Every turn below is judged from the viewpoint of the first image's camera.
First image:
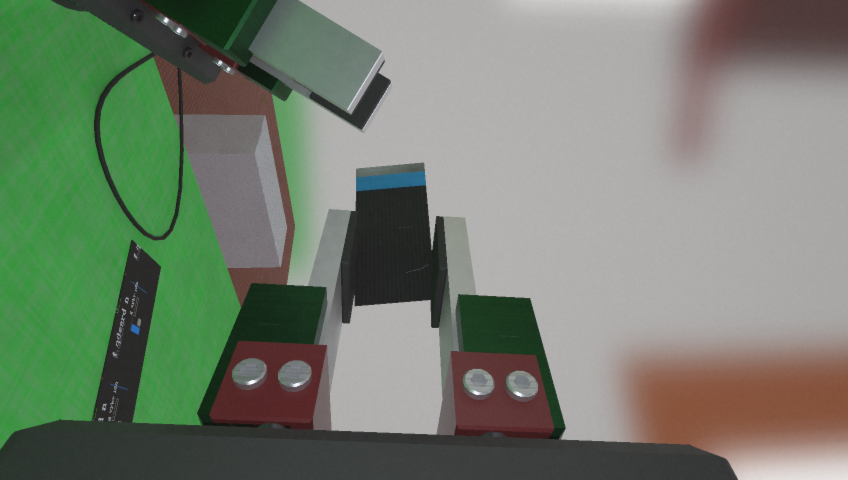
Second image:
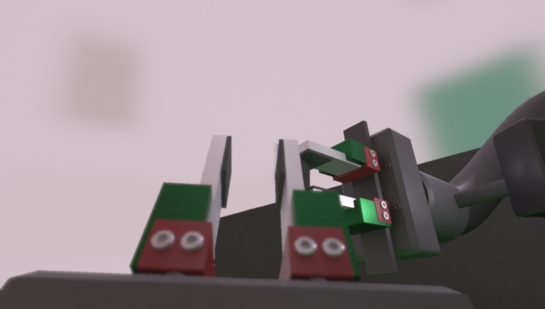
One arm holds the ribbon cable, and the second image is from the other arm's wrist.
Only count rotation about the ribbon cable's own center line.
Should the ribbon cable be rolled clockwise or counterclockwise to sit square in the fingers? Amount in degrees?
8° clockwise

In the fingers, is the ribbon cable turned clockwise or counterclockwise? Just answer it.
Counterclockwise

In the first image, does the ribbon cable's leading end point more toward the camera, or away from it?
Away
